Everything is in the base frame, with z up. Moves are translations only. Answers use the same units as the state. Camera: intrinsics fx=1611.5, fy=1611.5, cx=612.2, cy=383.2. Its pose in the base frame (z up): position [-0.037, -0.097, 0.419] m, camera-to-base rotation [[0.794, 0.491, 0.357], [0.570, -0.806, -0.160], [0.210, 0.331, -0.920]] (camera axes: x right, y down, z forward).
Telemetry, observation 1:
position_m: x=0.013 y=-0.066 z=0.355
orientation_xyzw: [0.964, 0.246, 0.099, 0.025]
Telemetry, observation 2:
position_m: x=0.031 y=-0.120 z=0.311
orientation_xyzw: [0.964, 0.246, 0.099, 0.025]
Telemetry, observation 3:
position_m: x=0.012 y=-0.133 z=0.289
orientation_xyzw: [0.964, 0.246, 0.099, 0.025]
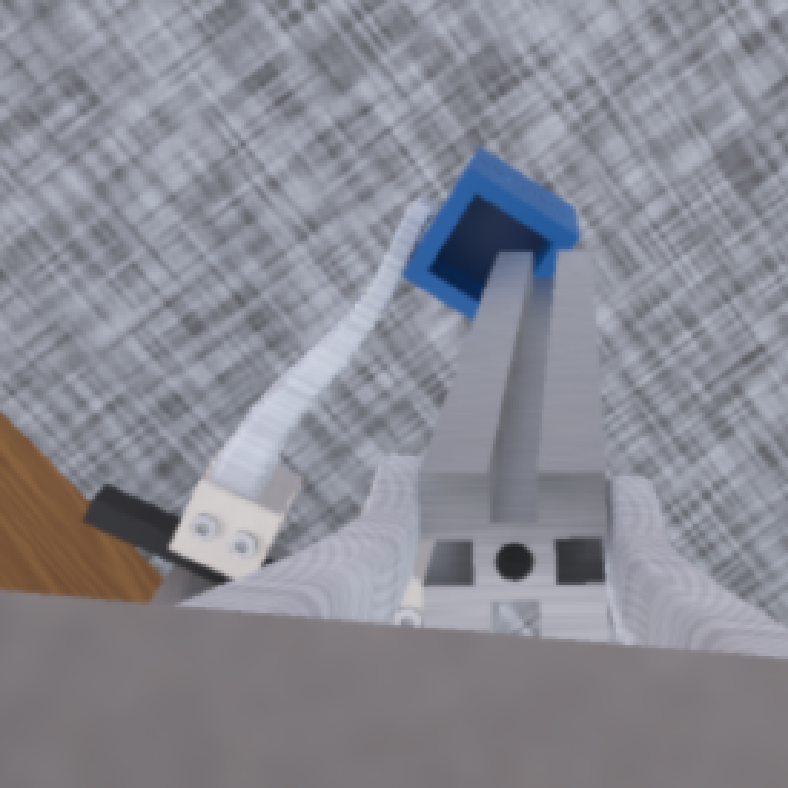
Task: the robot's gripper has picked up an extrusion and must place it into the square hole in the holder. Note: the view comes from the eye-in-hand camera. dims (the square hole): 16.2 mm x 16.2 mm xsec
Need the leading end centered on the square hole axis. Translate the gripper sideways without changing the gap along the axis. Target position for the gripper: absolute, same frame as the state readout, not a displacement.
x=0.002 y=-0.136 z=0.287

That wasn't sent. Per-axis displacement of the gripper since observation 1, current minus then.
x=-0.001 y=-0.067 z=-0.066
